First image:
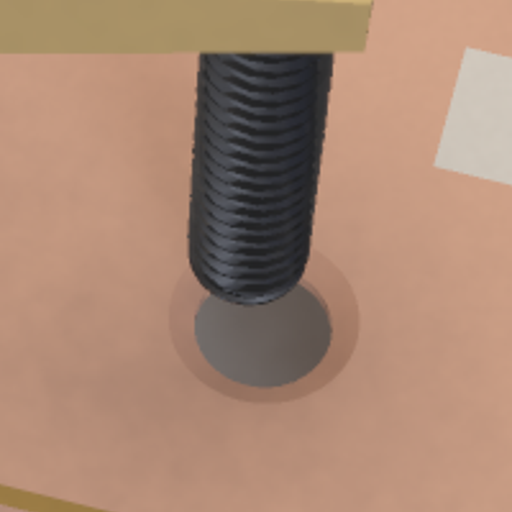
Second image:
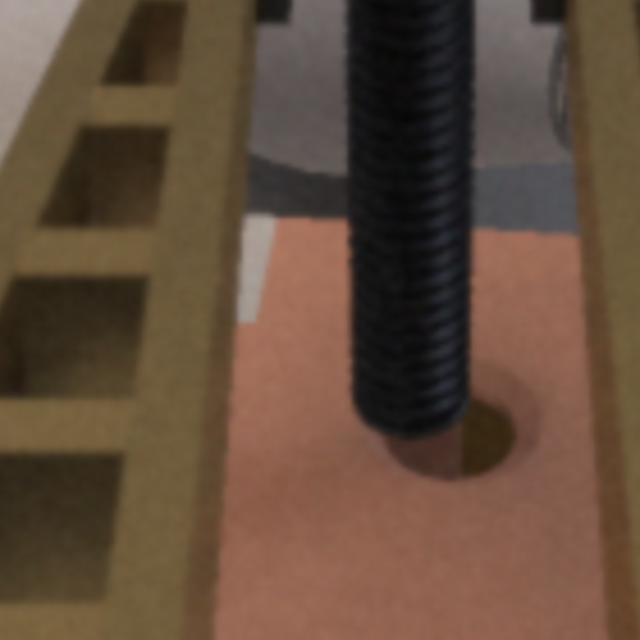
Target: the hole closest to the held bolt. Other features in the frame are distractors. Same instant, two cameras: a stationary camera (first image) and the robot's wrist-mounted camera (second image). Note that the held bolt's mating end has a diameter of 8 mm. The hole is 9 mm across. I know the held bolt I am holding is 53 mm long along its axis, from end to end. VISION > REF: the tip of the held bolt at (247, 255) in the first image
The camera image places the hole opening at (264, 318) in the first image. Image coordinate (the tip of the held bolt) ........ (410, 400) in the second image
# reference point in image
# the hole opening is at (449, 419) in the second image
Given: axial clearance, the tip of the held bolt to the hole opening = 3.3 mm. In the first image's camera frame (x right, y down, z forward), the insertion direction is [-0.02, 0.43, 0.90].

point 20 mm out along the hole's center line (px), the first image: (280, 157)
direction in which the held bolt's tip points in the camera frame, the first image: [-0.02, 0.43, 0.90]
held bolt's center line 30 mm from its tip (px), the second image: (410, 32)
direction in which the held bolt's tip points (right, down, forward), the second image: [0.00, 0.87, 0.49]
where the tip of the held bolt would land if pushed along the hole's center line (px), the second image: (410, 436)
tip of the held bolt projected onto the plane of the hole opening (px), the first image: (245, 280)
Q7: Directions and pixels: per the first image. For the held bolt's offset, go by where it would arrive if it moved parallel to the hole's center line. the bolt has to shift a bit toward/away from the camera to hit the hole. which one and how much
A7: toward, 2.7 mm
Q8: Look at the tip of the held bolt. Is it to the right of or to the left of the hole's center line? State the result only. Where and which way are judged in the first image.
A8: left
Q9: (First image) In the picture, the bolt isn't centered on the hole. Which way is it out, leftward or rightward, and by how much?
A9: Leftward, 1.4 mm
